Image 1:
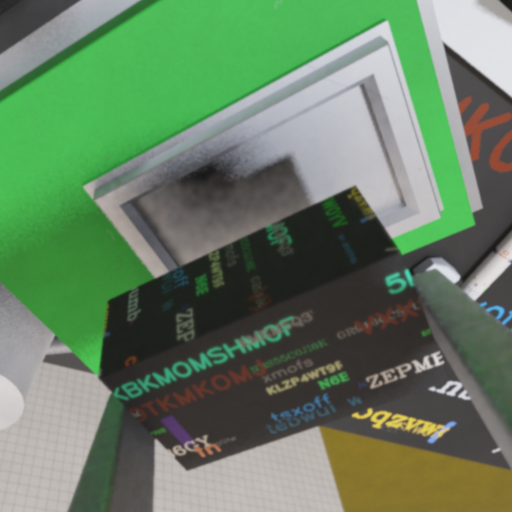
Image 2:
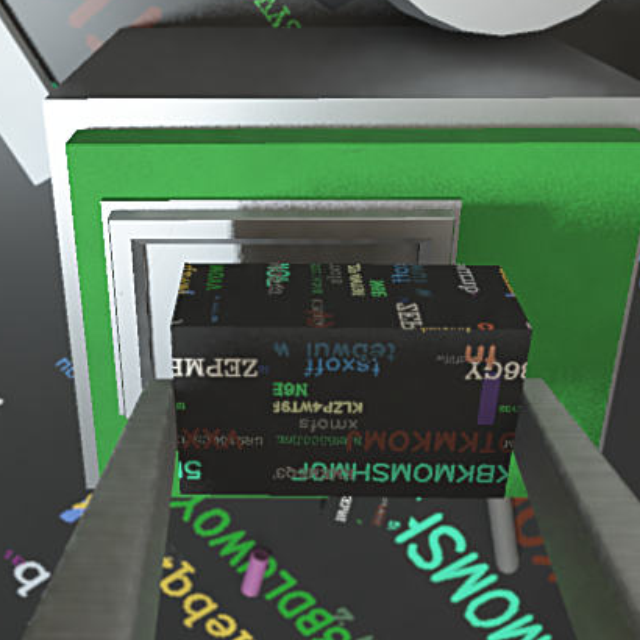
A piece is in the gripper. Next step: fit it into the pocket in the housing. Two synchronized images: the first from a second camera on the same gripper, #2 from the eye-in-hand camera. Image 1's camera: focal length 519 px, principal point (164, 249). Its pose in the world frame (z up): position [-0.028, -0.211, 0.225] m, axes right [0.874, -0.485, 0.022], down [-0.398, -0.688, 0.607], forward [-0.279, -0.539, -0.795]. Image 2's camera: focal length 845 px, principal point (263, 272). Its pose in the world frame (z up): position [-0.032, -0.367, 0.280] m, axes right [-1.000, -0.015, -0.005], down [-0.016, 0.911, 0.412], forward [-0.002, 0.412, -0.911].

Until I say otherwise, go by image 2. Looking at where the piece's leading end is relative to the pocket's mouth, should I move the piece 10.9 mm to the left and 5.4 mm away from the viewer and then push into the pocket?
Not yet. Swing the piece's tail end 3° toward the viewer, pivoting on its leading end. Then make that move, and push it straight in.
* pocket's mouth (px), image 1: (271, 209)
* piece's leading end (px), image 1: (256, 301)
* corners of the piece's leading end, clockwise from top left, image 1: (107, 299), (355, 184), (404, 303), (182, 389)
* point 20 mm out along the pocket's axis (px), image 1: (289, 261)
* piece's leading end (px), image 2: (337, 344)
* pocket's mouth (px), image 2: (280, 324)
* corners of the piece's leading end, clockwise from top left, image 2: (184, 262), (499, 264), (477, 420), (192, 416)
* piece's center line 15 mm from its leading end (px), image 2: (343, 391)
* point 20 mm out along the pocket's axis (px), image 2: (282, 373)
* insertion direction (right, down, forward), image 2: [0.00, -0.41, 0.91]
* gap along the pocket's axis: 20.3 mm
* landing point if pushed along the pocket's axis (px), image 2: (330, 297)
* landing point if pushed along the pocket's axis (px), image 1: (243, 245)
